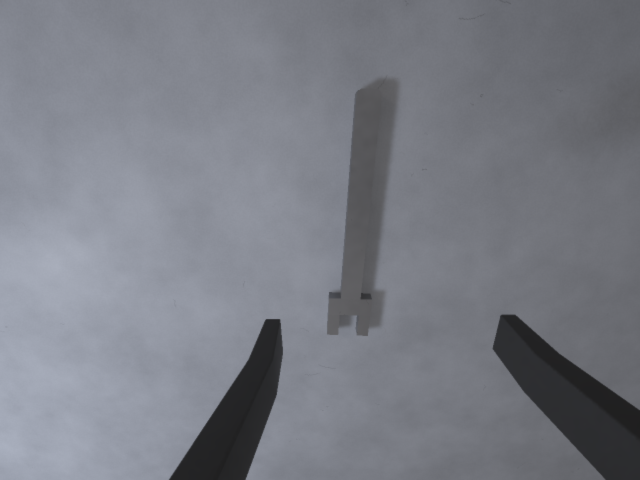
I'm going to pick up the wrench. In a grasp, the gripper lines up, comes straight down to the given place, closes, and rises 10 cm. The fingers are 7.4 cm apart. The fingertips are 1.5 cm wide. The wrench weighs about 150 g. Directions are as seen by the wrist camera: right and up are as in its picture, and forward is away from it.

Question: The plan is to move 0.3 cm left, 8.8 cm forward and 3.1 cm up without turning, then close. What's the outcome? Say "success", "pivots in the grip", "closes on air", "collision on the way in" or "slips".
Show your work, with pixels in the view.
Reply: Open fingertips: [293, 244] and [412, 242]
Their height above the table: 1.2 cm
Way in: clear.
Between the pads: nothing. They close 0.4 cm short of it.
Answer: closes on air

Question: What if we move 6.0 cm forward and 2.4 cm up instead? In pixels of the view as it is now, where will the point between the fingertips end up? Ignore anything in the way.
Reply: [364, 255]

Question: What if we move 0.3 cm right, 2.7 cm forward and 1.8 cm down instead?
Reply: [382, 356]
